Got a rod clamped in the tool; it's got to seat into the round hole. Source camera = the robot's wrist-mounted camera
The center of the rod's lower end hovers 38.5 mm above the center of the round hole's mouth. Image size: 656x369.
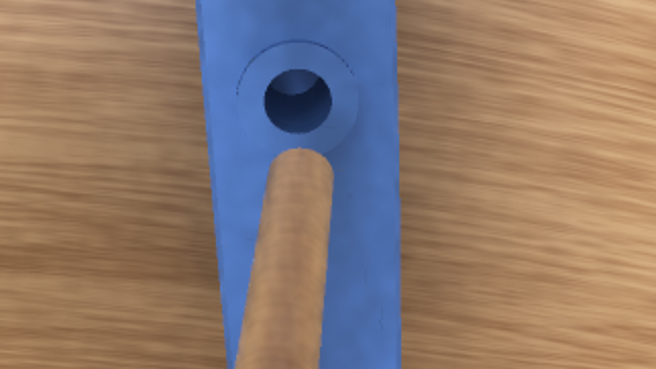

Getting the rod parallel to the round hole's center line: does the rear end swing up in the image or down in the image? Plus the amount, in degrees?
Up, 15°

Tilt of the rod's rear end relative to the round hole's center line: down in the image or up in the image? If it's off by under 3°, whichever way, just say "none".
Down

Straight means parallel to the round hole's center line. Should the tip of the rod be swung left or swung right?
It should be swung left.

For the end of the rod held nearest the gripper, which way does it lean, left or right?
left

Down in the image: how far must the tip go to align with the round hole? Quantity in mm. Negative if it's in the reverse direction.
-0.1
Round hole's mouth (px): (297, 101)
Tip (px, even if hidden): (301, 172)
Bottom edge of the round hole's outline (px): (297, 134)
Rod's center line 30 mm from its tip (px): (281, 330)
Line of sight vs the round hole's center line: 13°
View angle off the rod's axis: 32°
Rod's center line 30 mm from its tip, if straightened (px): (314, 263)
